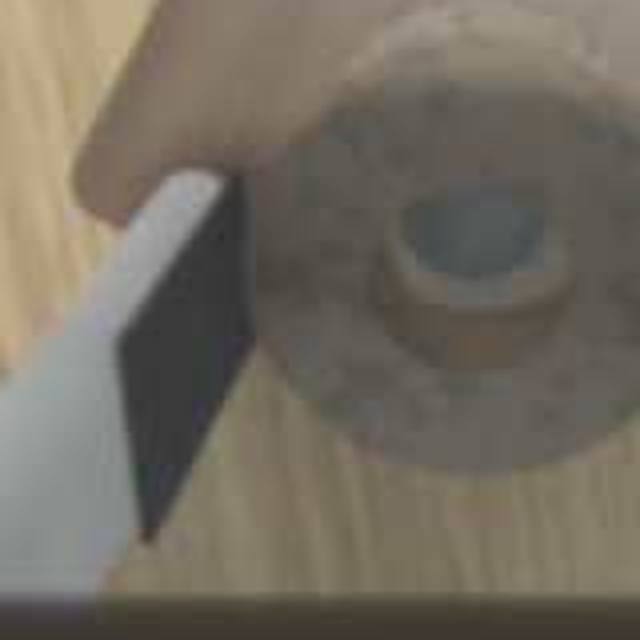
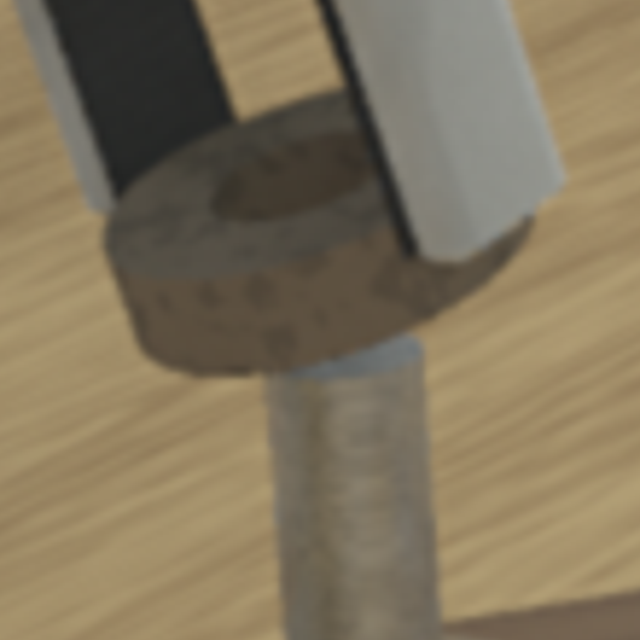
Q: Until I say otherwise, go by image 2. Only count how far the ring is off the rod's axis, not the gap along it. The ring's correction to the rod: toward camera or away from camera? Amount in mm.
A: Away from camera, 1.4 mm.
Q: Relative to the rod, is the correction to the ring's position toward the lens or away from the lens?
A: Away from the lens
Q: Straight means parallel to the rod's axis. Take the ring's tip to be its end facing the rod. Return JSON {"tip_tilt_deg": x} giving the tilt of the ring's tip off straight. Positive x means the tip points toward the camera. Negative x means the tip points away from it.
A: {"tip_tilt_deg": -5}
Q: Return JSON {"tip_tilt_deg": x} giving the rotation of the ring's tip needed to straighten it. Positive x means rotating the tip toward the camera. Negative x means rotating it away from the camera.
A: {"tip_tilt_deg": 5}
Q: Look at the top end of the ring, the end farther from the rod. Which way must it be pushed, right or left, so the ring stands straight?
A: Right
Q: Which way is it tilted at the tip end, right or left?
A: right
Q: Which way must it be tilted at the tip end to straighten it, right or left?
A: left
